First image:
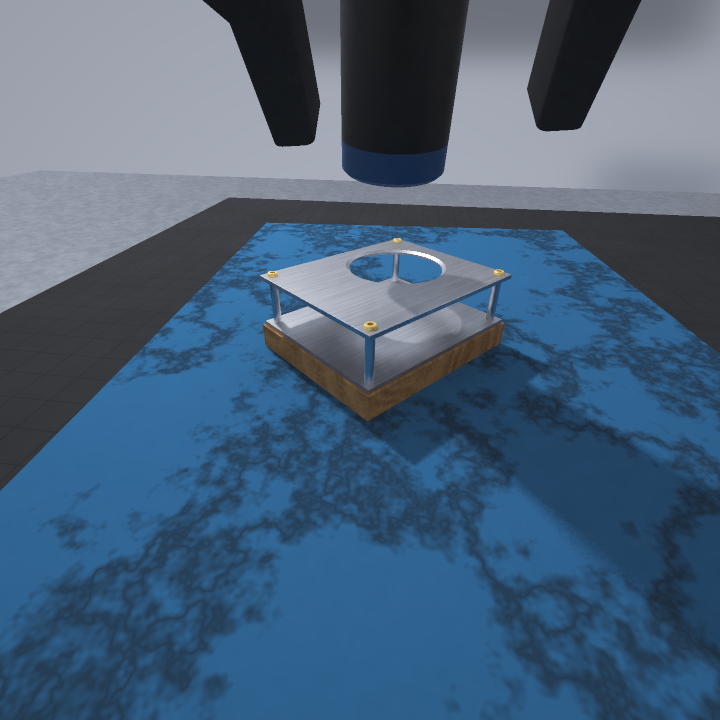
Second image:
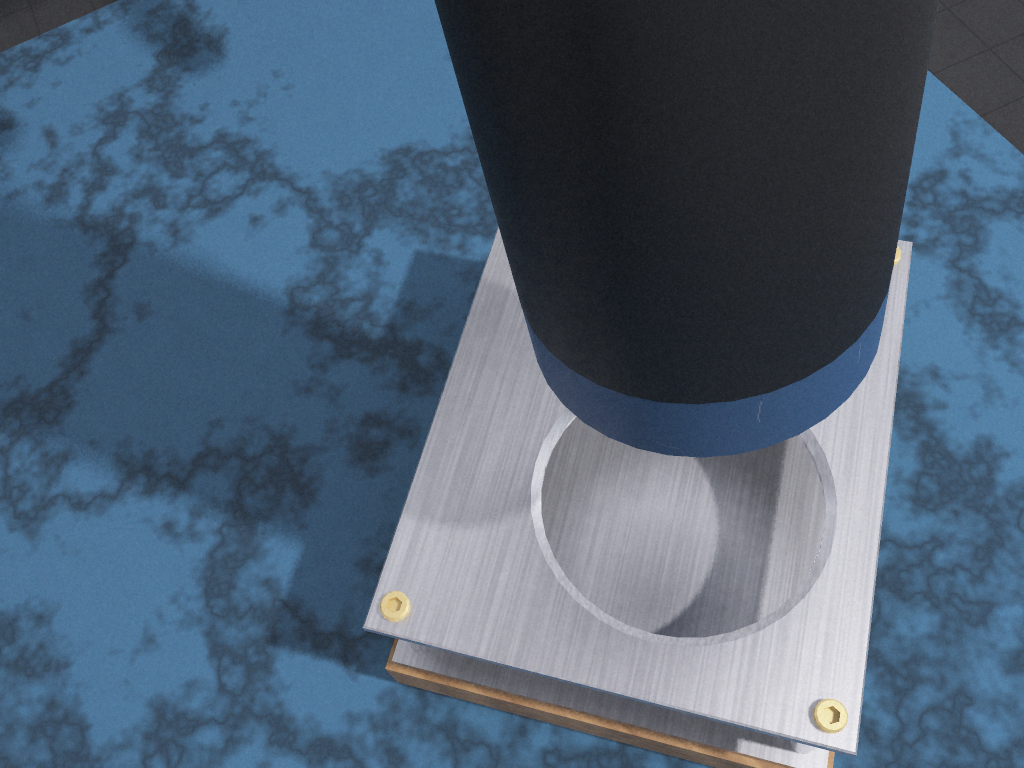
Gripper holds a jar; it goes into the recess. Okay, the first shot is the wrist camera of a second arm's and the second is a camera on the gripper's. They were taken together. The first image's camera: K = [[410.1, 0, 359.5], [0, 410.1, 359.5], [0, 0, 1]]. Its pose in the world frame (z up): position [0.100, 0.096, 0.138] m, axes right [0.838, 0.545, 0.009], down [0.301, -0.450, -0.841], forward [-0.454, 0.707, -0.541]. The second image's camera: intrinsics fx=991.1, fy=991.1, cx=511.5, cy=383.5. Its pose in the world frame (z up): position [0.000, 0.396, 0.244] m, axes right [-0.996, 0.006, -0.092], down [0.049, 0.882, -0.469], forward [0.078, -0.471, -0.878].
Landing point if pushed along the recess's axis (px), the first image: [387, 268]

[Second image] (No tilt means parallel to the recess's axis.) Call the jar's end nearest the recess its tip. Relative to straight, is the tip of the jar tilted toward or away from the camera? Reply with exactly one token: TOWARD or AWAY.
TOWARD

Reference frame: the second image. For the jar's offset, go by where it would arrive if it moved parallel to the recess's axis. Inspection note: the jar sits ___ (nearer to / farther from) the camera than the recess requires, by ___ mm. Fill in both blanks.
Farther from, 8 mm

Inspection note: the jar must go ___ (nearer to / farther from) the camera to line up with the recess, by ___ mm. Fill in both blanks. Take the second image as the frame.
Nearer to, 8 mm
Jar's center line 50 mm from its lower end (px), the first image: [400, 57]

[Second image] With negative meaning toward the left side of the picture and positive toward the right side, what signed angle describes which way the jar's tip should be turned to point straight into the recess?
-7°

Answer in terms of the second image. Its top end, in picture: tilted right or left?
left
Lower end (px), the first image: [392, 170]
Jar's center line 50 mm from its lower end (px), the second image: [686, 61]
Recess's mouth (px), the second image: [681, 494]
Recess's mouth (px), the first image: [395, 265]
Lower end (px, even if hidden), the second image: [701, 318]
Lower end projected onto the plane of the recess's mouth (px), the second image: [681, 457]
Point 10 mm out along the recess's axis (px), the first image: [396, 249]
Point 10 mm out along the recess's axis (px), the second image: [684, 475]
